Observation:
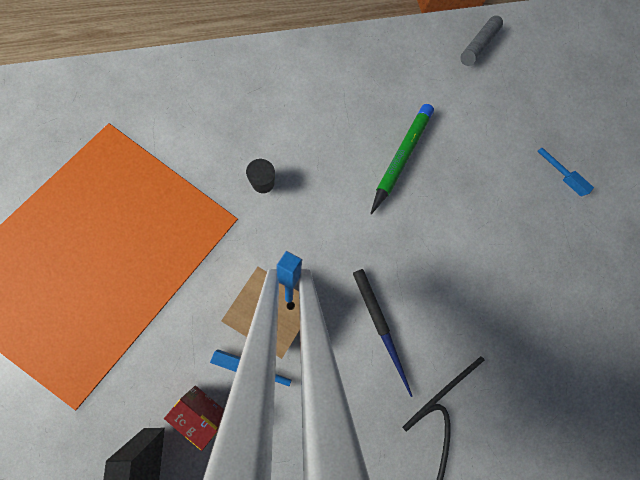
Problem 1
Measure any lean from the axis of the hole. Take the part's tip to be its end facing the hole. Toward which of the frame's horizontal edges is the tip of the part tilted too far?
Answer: Toward the bottom edge
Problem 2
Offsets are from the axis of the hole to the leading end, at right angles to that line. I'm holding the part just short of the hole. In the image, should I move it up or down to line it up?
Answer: down
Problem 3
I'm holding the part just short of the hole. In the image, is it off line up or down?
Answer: up
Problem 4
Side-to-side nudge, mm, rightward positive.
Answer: 1.3 mm
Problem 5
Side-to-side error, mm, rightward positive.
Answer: -1.3 mm
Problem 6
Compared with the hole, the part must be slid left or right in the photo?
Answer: Right
